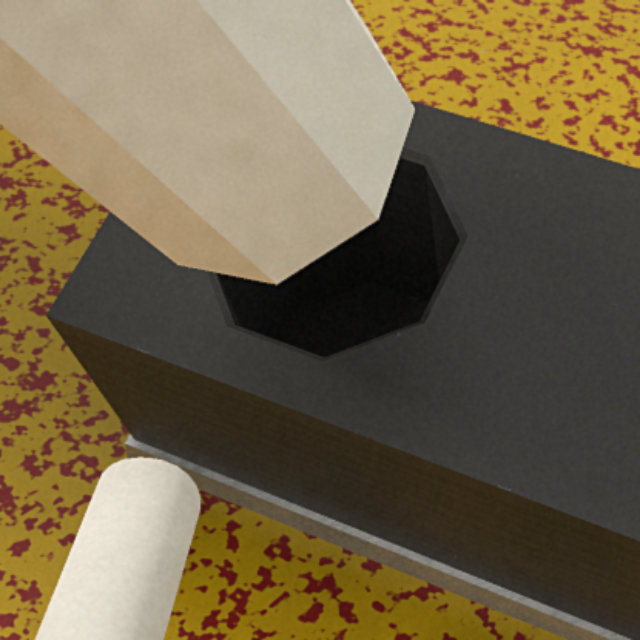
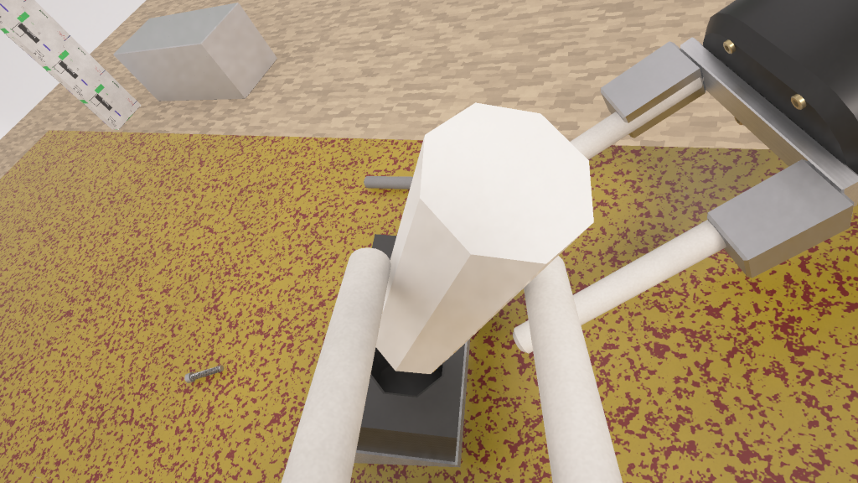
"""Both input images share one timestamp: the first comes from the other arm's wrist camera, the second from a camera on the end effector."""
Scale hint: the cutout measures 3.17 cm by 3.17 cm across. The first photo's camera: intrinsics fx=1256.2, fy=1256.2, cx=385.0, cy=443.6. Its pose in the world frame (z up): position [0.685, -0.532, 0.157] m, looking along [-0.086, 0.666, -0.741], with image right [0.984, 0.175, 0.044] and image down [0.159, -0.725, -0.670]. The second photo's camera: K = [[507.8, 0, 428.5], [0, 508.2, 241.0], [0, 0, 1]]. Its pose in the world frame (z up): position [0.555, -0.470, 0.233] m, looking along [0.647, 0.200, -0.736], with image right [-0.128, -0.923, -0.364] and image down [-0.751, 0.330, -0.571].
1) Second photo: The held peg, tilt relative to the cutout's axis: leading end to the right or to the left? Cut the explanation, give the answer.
Left

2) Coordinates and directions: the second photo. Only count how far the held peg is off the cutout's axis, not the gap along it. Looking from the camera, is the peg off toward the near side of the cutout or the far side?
Near side

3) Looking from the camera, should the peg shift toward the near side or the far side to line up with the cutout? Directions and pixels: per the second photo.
Far side

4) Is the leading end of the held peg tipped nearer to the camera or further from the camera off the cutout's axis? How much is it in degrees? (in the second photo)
Further, 13°

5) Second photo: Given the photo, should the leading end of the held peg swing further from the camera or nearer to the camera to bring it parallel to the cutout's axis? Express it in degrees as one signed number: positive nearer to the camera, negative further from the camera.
13
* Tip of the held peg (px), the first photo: [271, 145]
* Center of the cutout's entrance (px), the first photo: [330, 239]
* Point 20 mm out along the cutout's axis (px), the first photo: [305, 146]
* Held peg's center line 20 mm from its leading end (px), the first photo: [184, 47]
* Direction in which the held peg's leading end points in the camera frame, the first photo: [0.35, 0.26, 0.90]
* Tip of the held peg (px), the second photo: [416, 330]
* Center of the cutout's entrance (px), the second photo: [406, 356]
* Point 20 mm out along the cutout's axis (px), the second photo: [403, 336]
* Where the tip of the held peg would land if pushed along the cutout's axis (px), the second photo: [418, 358]
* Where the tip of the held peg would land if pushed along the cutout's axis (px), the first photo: [310, 272]

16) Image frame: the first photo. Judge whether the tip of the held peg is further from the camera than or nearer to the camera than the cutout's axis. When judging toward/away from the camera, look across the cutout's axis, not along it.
Nearer

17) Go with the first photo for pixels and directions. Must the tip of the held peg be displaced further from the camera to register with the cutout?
Yes

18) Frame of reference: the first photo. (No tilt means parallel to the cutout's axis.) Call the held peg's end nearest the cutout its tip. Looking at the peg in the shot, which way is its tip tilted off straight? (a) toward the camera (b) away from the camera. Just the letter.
b
